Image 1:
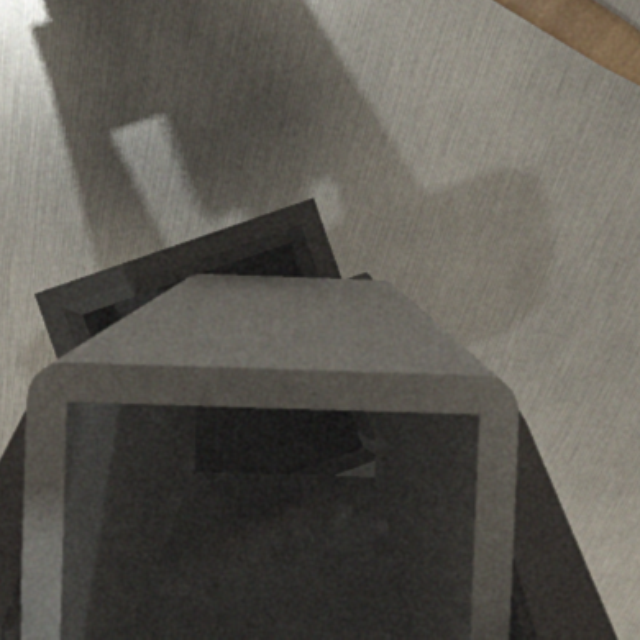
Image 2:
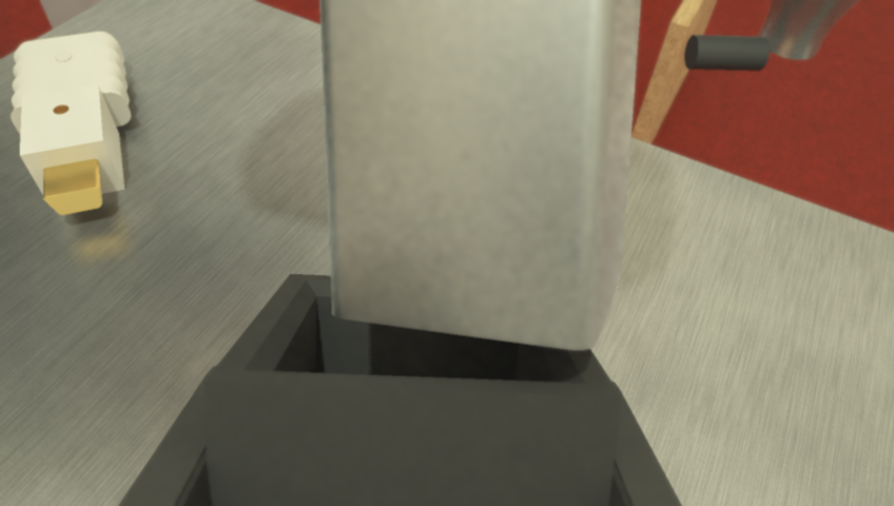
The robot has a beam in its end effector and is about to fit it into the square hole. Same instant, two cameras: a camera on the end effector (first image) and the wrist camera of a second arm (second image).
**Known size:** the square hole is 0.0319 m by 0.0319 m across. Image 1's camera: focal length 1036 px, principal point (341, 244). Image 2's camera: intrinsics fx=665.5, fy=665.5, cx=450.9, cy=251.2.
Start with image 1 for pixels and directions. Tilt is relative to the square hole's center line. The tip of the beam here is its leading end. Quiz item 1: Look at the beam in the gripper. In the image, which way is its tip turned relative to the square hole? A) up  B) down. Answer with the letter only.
A
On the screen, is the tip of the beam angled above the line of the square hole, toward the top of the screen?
Yes
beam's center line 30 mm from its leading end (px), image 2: (494, 44)
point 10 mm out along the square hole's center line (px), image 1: (220, 393)
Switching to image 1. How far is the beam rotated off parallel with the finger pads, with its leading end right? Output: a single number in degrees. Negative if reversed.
0.9
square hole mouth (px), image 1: (223, 383)
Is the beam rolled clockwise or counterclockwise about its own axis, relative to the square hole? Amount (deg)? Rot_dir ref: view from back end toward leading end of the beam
clockwise, 21.2 deg
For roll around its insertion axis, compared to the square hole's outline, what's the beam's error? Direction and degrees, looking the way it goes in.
Clockwise 21.2°
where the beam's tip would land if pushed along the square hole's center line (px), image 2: (486, 331)
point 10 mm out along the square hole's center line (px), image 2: (422, 247)
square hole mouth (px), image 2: (419, 321)
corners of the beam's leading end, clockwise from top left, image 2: (324, 316), (423, 254), (622, 273), (593, 352)
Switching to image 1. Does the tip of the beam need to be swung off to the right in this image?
No.
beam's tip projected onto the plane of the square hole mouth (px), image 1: (287, 379)
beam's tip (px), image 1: (287, 384)
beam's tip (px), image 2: (489, 292)
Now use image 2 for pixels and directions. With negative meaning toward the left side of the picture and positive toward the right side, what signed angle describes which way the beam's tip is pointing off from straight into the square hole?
+2.8°
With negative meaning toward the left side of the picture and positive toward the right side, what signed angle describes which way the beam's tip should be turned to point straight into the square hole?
-2.8°
